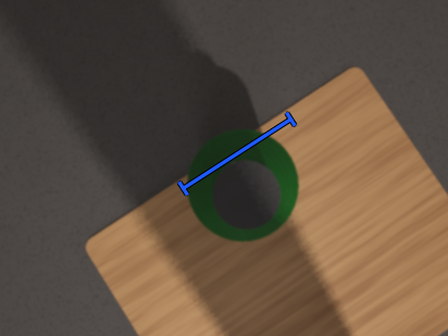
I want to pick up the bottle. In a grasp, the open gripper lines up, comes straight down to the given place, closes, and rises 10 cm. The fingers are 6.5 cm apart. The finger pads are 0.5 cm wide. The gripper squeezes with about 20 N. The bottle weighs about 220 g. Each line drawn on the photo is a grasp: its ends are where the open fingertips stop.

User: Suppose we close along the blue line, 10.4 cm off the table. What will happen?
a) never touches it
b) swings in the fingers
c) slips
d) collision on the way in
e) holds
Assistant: c
